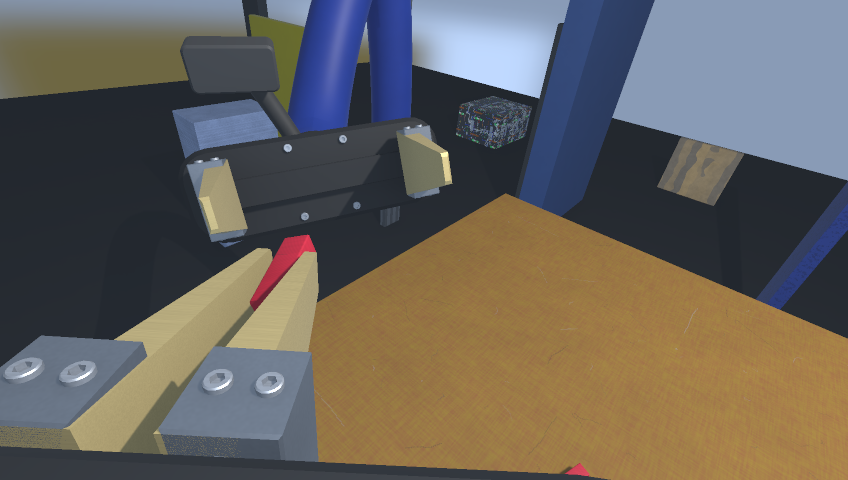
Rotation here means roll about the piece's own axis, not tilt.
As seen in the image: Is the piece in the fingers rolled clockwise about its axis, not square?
No
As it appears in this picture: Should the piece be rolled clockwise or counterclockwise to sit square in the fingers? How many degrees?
15° clockwise
